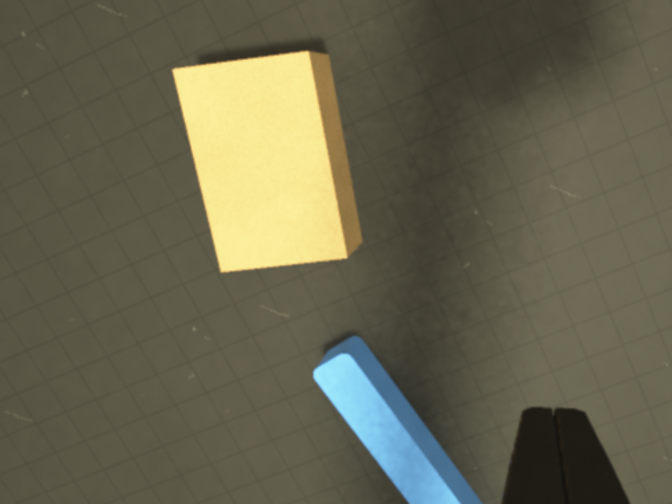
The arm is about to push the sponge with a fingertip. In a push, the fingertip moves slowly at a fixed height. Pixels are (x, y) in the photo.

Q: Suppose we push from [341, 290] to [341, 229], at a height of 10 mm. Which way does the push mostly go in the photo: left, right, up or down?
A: up

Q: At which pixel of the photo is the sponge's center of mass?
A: [275, 162]

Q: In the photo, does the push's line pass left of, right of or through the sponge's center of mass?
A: Right of it

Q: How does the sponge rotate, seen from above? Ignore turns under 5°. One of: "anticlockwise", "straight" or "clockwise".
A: anticlockwise
